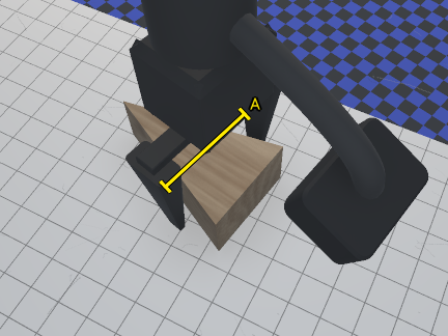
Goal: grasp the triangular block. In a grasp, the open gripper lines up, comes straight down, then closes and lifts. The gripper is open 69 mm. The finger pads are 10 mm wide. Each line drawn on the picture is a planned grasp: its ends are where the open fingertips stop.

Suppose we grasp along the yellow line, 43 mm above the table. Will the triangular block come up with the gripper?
No.
